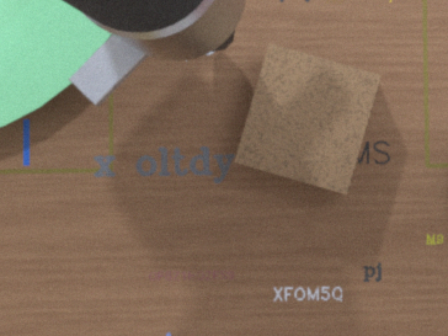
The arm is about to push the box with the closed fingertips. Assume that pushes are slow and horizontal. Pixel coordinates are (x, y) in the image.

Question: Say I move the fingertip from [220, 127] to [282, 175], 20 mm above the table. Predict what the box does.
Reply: It slides, and turns counterclockwise by about 40° (seen from above).

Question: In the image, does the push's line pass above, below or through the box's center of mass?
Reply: Below it

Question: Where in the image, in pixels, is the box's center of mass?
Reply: [310, 121]

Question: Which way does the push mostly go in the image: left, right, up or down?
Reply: right
